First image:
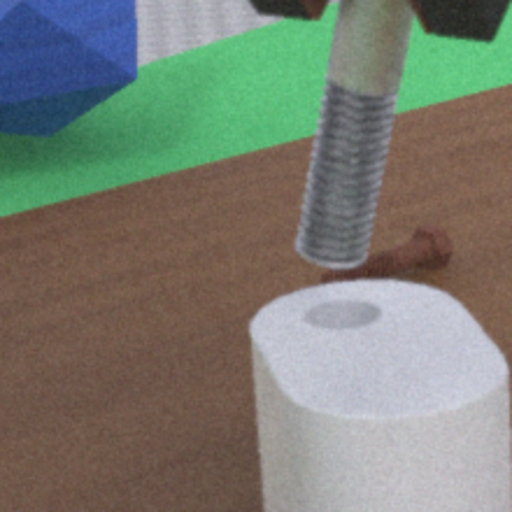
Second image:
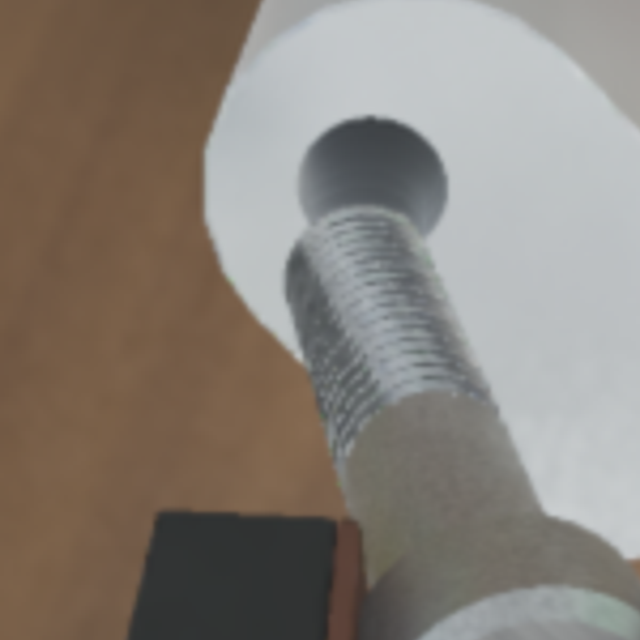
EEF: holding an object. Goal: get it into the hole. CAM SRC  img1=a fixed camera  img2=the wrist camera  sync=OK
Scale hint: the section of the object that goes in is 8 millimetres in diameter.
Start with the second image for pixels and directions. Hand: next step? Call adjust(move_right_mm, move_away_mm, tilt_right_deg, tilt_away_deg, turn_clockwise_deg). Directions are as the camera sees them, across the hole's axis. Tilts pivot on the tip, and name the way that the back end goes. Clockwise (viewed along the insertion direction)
adjust(-0.1, -1.4, -14, 4, 0)
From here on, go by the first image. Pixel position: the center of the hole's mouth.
(342, 314)
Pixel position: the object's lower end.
(330, 252)
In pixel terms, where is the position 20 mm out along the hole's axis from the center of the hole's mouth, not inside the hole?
(331, 142)
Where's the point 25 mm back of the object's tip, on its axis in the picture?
(370, 42)
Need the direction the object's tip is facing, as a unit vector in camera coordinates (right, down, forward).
[-0.26, 0.88, 0.40]
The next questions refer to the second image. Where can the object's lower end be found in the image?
(356, 272)
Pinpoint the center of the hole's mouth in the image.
(372, 187)
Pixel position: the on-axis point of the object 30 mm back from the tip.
(471, 584)
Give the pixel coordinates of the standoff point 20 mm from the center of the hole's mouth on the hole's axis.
(336, 359)
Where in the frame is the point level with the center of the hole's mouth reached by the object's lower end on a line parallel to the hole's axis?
(369, 210)
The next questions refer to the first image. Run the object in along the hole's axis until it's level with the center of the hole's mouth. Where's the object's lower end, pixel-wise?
(334, 318)
